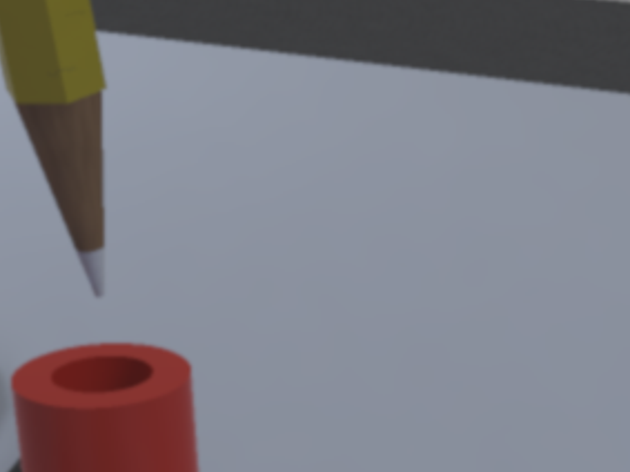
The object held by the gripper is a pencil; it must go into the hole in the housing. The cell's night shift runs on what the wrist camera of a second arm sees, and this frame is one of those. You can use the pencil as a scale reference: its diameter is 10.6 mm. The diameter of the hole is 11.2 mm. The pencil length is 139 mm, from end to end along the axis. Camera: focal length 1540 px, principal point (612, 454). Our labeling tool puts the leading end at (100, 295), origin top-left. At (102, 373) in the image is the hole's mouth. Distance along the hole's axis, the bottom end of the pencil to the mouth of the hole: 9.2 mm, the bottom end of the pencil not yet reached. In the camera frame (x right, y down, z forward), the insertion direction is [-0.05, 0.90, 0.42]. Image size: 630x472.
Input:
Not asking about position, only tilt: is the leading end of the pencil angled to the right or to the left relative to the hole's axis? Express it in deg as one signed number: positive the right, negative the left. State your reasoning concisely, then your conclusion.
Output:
Leading end at (100, 295)
20 mm back along its center line: (63, 124)
If it were straight, that would be at (82, 117)
The difference has a component of 19.2 px to the left
At about 9.94 px/mm, that's 19.2 / 9.94 = 1.9 mm
Its back end leans asin(1.9 / 20) = 5° that way, so its leading end points to the right
Final answer: 5

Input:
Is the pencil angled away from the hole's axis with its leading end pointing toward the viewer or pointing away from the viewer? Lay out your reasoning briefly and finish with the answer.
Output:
If it were straight, the pencil would be seen about 71° from end-on
It's seen about 66° from end-on
Its back end leans 71 - 66 = 5° toward the viewer, so its leading end points away from the viewer
Final answer: away

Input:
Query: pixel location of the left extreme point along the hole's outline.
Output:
(50, 377)

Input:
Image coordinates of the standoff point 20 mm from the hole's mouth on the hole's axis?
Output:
(85, 203)

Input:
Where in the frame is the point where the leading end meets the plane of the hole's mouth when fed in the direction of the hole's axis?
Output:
(107, 371)
